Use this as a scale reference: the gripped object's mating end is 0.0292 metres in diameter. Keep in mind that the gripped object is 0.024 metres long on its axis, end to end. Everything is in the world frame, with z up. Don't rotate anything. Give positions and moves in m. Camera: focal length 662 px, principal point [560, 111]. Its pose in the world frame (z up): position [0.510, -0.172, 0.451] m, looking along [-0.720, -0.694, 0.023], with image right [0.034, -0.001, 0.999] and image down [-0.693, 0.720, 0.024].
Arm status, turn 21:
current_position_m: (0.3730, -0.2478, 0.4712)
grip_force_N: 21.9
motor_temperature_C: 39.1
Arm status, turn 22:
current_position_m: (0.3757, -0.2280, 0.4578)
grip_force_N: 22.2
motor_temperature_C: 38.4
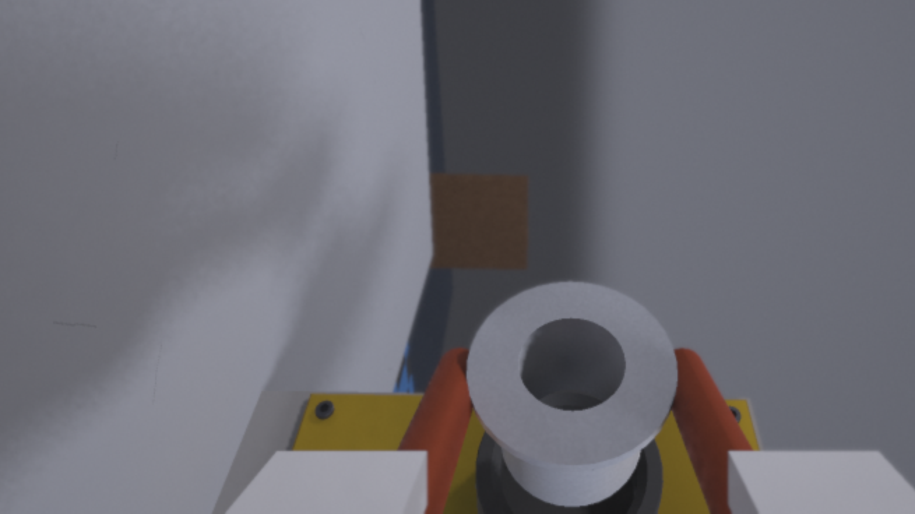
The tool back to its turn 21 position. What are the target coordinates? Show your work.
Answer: Now at (0.3757, -0.2280, 0.4578)
Move by (-0.0027, -0.0198, 0.0134)
x: 0.3757 - 0.0027 = 0.3730
y: -0.2280 - 0.0198 = -0.2478
z: 0.4578 + 0.0134 = 0.4712
=> (0.3730, -0.2478, 0.4712)

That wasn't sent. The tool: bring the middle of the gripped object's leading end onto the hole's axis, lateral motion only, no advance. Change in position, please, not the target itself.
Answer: (-0.0001, -0.0002, 0.0002)
